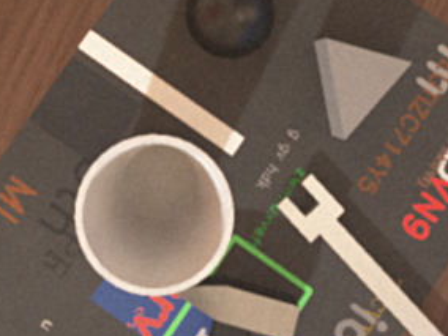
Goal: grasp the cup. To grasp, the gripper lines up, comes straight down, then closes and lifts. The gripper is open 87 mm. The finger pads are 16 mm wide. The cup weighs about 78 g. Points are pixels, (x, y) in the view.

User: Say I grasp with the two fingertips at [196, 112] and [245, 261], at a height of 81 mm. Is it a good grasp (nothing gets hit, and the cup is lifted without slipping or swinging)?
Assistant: No
